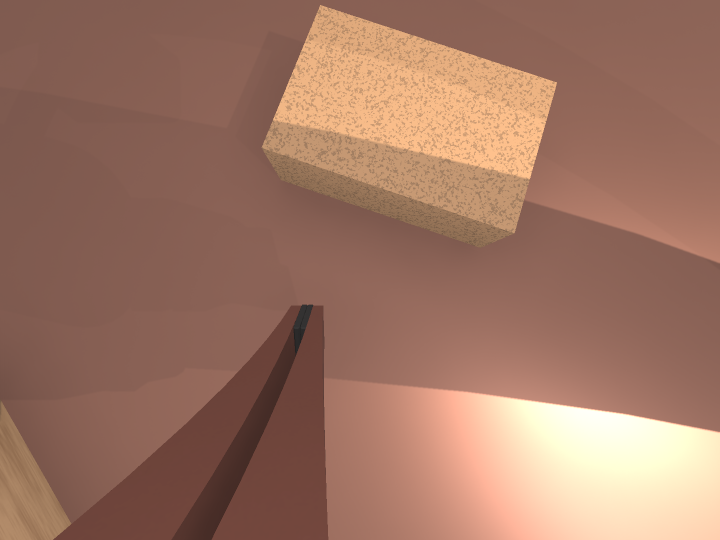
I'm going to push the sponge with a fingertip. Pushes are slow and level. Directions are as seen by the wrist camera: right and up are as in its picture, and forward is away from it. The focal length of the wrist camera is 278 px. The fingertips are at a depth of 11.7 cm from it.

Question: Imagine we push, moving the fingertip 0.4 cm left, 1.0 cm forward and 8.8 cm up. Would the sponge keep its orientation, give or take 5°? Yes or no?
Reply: No
